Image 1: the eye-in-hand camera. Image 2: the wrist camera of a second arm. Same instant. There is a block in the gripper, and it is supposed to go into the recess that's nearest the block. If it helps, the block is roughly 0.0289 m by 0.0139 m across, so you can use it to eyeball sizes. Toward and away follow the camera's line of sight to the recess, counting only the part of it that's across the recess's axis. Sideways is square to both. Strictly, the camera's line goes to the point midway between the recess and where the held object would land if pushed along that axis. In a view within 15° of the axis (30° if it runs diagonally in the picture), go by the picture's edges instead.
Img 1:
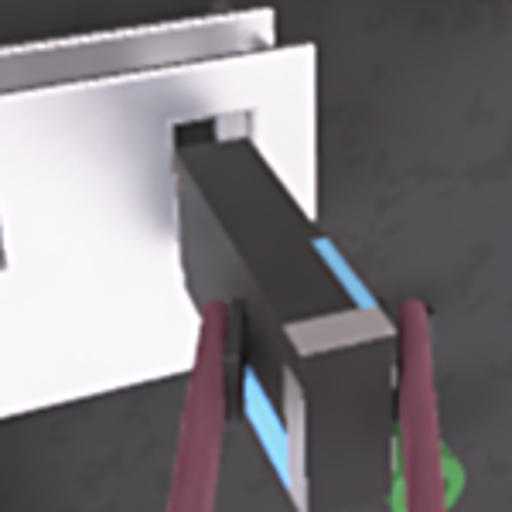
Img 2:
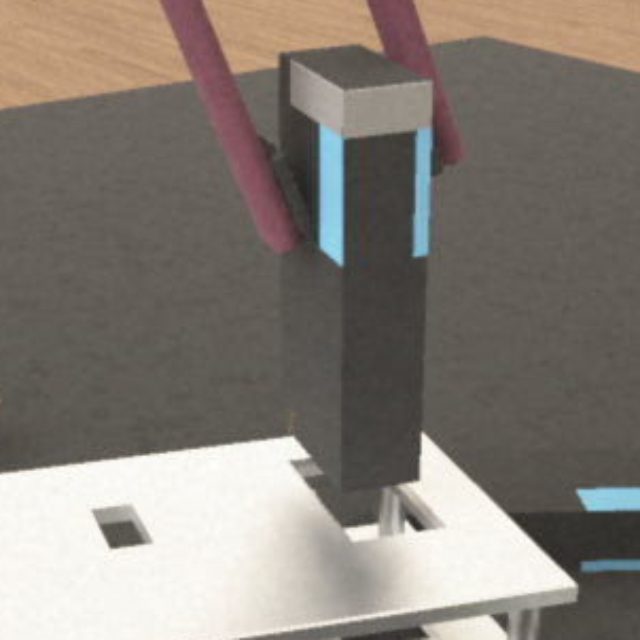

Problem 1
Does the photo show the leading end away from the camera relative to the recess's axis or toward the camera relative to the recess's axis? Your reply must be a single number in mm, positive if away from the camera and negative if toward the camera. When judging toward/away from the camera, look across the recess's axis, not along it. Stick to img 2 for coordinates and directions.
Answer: -1.0
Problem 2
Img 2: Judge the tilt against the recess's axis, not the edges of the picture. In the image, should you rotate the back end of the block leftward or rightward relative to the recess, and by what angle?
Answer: Rightward, 2°
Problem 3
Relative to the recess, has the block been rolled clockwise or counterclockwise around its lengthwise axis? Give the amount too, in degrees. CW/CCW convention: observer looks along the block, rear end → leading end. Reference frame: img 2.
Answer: 0°
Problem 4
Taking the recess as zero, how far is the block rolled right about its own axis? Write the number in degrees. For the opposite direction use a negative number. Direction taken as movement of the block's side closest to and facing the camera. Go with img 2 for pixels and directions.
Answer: 0
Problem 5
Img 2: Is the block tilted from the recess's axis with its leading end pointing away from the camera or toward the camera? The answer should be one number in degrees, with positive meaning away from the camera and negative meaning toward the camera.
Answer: 1
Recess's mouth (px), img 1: x=217, y=191
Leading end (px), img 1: x=215, y=213
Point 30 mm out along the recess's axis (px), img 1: x=273, y=268
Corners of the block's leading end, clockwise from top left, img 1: x=172, y=148, x=248, y=135, x=254, y=273, x=183, y=287
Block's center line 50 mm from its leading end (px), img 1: x=310, y=366
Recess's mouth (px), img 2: x=364, y=492
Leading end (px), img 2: x=348, y=452
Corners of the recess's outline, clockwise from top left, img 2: x=294, y=462, x=372, y=452, x=439, y=525, x=355, y=537
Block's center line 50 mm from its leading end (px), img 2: x=351, y=165
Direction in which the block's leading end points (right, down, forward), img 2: [0.05, 0.89, 0.45]
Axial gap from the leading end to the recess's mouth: 8.1 mm
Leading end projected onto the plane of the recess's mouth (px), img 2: x=346, y=494
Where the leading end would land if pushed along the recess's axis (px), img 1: x=201, y=193
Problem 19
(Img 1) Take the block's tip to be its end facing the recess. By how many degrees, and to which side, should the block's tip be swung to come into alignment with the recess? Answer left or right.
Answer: 2 degrees, left
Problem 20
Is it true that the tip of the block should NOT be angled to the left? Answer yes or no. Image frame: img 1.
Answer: no
